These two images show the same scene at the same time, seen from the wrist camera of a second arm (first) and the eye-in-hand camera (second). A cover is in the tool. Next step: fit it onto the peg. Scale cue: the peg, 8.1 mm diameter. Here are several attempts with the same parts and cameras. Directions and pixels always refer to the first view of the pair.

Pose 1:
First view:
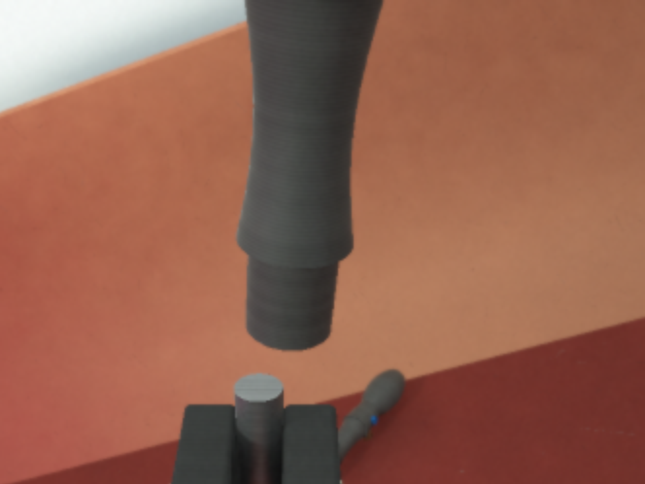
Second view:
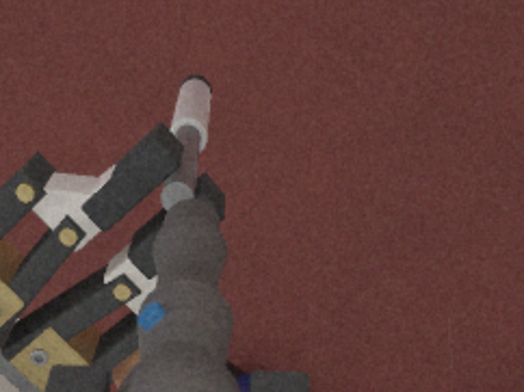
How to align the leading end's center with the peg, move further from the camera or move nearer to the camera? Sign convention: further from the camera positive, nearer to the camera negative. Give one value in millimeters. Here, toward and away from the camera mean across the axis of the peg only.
-1
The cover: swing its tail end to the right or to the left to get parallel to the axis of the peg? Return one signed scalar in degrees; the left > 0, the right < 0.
4
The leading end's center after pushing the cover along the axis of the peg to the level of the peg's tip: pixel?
(288, 384)

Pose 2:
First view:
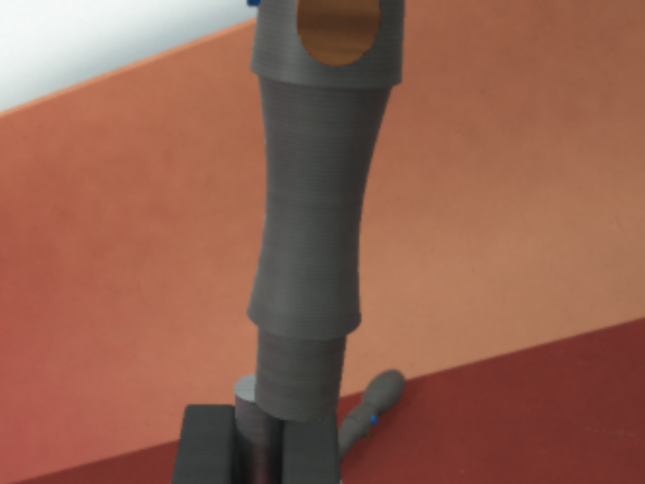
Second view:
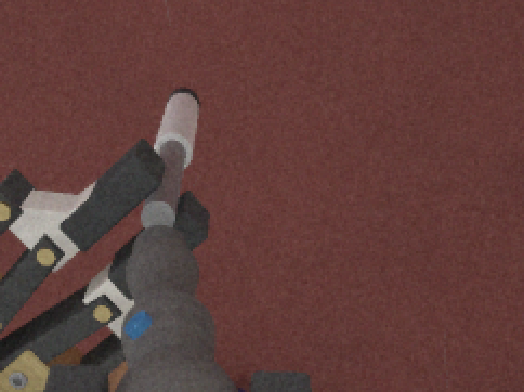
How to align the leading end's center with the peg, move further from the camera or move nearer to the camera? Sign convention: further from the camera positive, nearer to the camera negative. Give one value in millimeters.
5
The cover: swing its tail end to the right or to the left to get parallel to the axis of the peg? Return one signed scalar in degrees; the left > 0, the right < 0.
4
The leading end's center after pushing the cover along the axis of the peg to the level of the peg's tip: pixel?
(296, 405)

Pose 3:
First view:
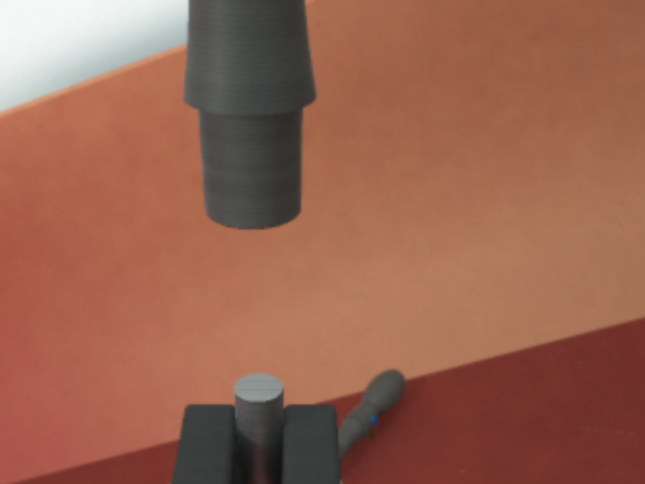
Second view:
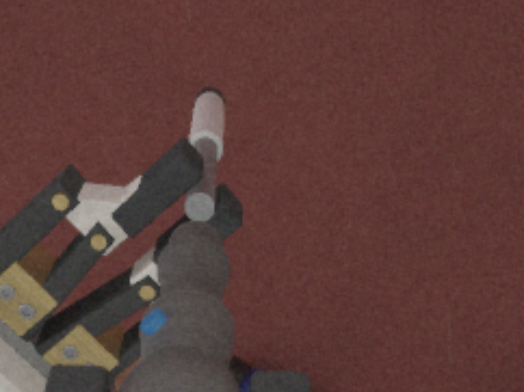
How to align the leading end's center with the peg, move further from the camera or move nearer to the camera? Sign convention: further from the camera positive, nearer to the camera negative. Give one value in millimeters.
0
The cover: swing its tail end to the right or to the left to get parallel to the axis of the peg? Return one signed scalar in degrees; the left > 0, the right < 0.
0
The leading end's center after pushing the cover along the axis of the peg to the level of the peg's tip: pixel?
(258, 387)
